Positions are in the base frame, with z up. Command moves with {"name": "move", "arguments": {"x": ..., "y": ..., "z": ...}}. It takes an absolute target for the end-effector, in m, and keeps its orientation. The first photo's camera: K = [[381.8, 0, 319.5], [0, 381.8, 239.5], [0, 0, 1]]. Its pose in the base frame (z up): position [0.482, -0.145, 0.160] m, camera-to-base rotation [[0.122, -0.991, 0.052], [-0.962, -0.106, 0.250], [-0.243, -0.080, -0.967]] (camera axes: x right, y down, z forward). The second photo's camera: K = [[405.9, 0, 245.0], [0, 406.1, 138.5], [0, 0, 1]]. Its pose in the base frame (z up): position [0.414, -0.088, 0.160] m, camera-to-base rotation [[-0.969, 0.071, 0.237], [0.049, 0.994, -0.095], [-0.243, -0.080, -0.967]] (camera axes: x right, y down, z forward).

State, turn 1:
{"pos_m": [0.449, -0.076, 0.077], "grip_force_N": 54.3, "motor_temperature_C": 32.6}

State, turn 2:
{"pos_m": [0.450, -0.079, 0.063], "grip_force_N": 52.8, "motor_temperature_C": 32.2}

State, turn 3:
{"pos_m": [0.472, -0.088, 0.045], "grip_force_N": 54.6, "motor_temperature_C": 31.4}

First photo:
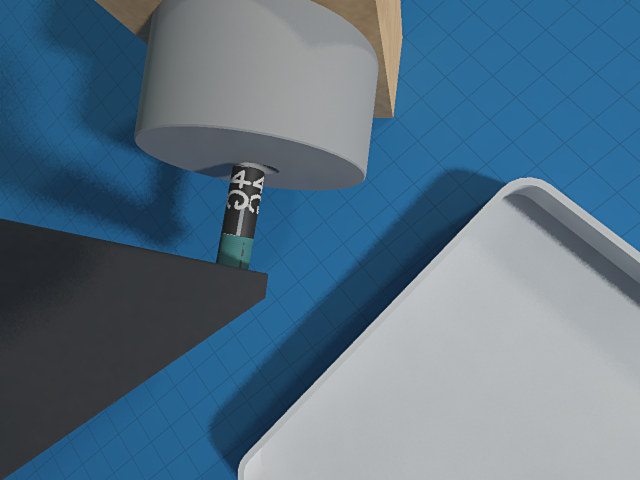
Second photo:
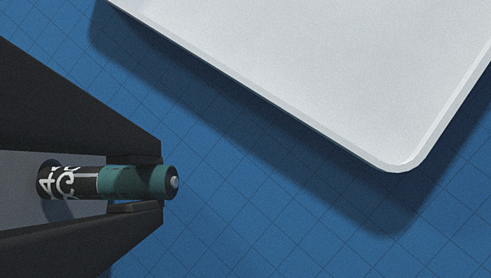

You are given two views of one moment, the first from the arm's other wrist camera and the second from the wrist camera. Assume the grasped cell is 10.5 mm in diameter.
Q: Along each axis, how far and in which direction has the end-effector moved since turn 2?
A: [0.022, -0.009, -0.018]
